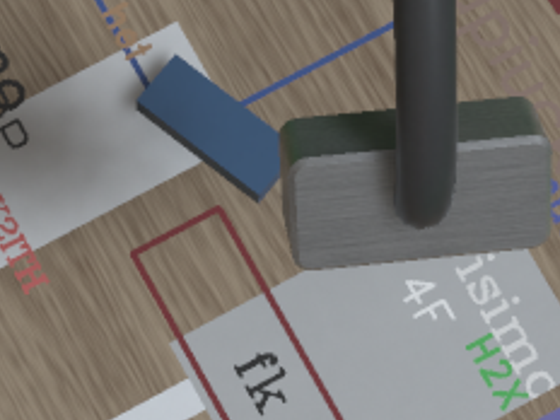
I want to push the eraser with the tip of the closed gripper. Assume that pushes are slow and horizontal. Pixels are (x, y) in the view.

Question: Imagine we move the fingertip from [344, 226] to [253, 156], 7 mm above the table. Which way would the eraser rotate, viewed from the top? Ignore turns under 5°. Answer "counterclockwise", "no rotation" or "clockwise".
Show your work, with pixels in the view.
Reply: In the view, it goes mostly left.
The center of mass is at [216, 128].
The push's line passes through the center of mass.
Pushing left, through the center of mass, slides it with almost no turn.
Answer: no rotation
